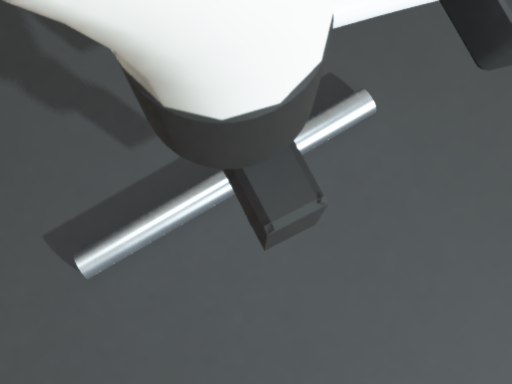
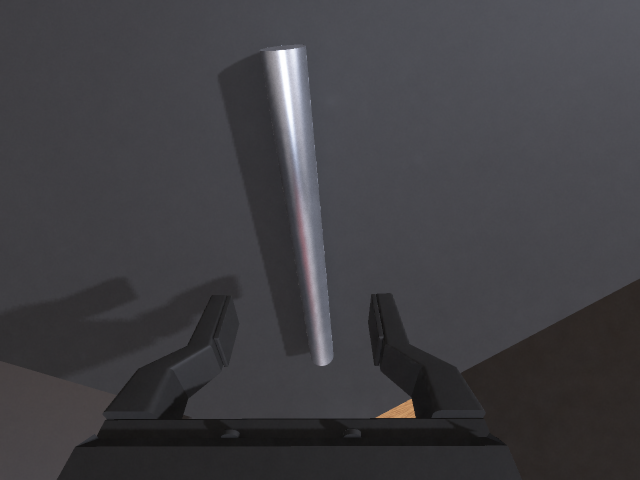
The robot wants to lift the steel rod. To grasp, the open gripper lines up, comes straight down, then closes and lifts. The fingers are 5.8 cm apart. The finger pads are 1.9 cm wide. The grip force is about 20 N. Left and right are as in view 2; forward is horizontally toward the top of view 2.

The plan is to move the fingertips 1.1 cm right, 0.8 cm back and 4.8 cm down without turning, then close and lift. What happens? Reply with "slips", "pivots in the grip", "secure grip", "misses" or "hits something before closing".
secure grip
